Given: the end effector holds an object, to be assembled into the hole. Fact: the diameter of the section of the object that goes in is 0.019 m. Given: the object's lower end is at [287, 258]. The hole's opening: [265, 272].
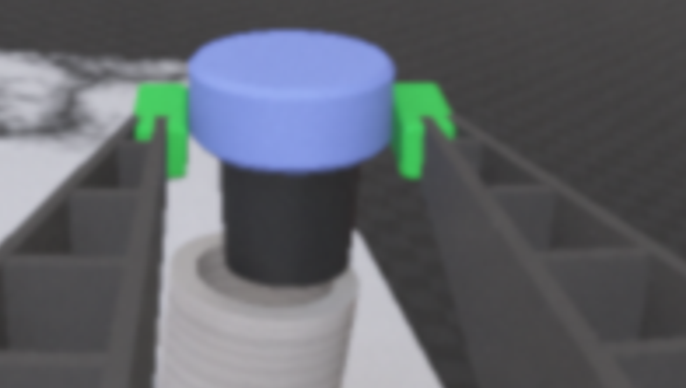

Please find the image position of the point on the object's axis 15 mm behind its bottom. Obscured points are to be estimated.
[289, 158]
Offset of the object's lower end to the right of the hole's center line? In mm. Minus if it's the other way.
2.7
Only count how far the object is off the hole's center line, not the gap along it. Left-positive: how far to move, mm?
2.7 mm
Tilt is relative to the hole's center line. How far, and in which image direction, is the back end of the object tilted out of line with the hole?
6° to the left
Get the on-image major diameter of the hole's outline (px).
141 px
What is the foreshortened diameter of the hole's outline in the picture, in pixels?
65 px
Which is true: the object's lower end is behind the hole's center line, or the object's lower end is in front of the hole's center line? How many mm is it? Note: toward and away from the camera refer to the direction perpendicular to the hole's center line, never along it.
Behind, 0.6 mm
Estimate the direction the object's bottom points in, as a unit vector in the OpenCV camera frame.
[0.00, 0.97, 0.26]
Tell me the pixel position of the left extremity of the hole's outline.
[195, 262]
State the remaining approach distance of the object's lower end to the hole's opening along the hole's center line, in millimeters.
2.2 mm
